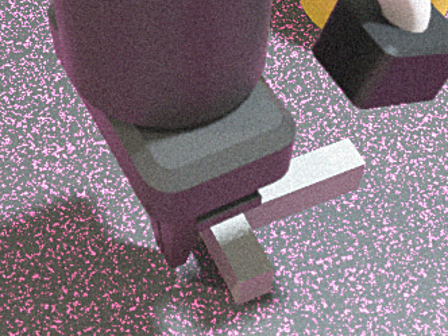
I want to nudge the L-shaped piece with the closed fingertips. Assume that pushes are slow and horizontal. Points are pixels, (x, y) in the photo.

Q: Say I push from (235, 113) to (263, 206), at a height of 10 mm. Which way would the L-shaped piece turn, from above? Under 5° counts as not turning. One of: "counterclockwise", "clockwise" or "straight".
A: straight
